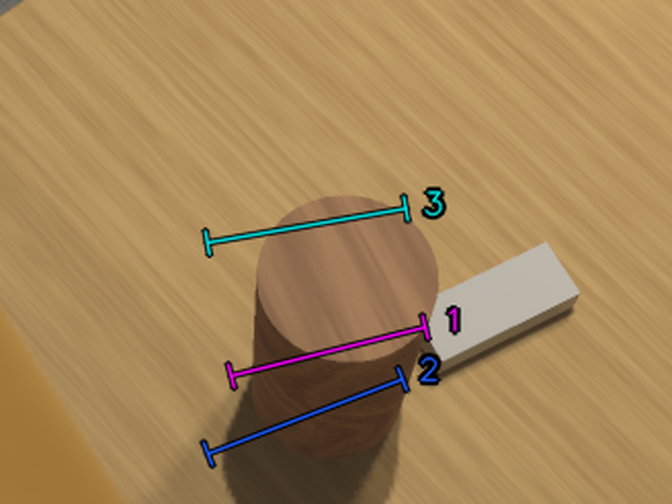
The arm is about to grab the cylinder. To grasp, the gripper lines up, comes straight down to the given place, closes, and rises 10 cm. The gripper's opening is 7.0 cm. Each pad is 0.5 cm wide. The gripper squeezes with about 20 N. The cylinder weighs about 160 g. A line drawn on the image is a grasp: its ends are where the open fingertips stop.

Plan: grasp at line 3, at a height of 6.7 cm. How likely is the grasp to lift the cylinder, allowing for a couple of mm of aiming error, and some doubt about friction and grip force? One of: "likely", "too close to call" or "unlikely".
unlikely
